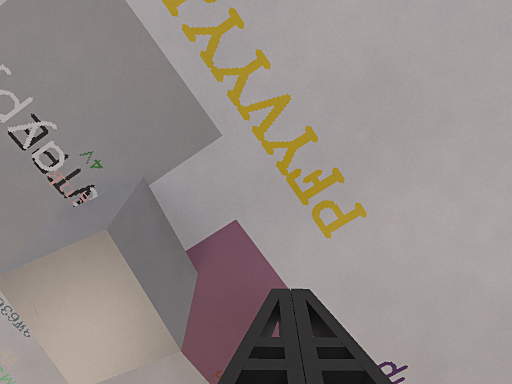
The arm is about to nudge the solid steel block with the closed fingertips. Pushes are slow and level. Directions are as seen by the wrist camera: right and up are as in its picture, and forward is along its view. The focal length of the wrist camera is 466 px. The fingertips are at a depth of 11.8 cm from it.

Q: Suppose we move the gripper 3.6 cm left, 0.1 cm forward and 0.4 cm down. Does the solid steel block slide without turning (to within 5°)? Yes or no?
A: No

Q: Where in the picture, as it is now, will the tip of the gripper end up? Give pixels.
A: (148, 314)

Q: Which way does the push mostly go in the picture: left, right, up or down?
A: left

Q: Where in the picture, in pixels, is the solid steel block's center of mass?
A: (111, 275)

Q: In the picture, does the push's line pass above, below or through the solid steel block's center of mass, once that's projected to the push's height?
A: Below it

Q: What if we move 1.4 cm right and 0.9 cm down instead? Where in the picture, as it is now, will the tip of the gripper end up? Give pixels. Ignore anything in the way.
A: (343, 335)

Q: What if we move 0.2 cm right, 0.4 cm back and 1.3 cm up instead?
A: (299, 249)
